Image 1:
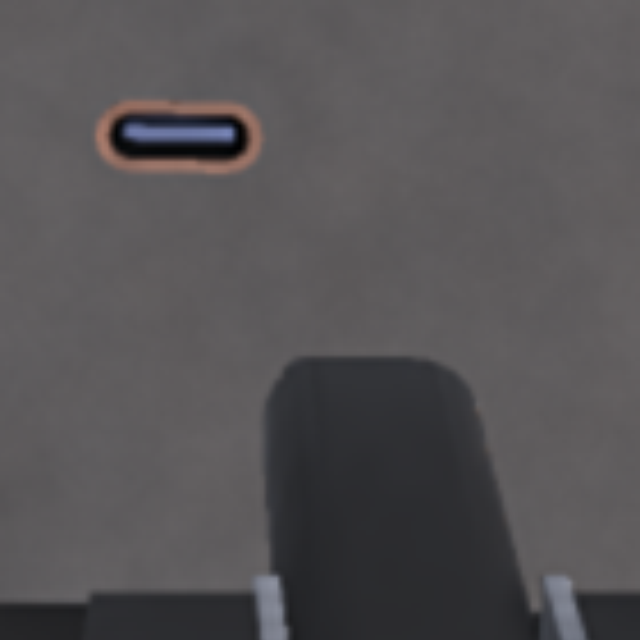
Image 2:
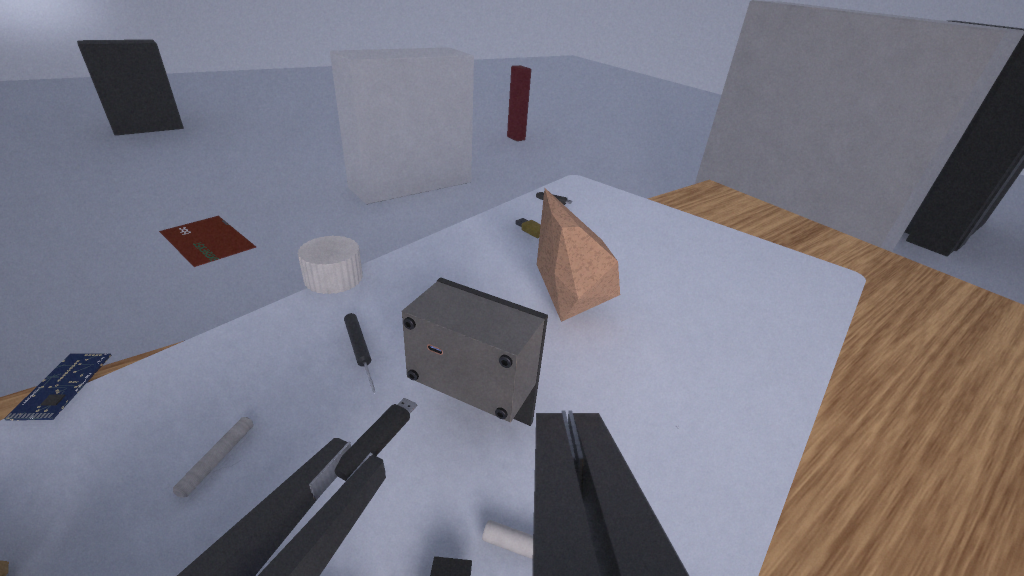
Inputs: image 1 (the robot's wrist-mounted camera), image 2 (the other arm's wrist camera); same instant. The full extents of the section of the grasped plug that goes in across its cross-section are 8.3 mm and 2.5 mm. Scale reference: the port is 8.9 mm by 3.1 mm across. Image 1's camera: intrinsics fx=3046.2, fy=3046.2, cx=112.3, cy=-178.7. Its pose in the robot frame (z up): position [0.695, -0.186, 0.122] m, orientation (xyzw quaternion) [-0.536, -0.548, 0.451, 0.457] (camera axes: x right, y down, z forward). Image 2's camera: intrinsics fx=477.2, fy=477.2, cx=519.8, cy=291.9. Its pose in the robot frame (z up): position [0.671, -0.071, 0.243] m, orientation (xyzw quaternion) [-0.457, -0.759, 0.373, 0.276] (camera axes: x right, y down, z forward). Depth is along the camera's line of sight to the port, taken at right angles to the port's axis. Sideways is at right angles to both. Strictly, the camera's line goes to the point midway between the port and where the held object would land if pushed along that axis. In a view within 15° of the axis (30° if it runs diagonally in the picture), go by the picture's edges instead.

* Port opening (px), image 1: (179, 136)
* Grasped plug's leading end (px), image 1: (361, 378)
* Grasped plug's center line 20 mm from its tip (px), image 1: (387, 536)
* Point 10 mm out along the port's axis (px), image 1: (181, 183)
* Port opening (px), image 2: (434, 349)
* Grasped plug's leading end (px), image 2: (410, 401)
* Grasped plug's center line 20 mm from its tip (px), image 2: (382, 431)
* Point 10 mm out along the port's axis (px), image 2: (424, 360)
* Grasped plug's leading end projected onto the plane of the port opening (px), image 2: (449, 359)
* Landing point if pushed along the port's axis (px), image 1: (321, 184)
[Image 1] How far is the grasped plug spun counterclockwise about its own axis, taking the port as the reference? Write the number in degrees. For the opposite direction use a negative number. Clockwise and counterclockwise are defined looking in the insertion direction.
1
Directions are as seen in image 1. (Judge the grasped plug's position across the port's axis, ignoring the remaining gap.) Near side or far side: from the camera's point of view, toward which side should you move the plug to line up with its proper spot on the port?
Near side
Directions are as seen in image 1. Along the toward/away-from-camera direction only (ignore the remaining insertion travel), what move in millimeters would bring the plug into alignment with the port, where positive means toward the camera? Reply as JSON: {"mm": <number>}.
{"mm": 4}
